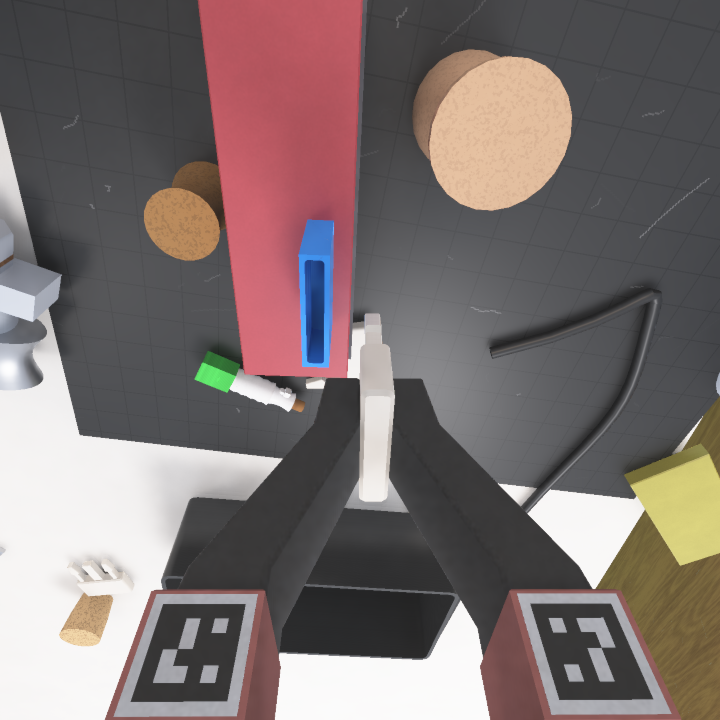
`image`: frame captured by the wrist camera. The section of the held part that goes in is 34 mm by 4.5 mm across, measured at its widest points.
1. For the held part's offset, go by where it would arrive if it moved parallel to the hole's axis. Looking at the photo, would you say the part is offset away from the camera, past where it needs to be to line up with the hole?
Yes

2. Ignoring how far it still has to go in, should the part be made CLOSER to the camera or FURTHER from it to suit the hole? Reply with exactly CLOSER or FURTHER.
CLOSER

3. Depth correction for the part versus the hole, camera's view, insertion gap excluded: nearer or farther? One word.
nearer

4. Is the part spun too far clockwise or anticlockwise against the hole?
anticlockwise

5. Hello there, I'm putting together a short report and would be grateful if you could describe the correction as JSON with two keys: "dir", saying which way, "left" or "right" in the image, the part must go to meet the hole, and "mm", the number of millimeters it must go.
{"dir": "left", "mm": 17.4}
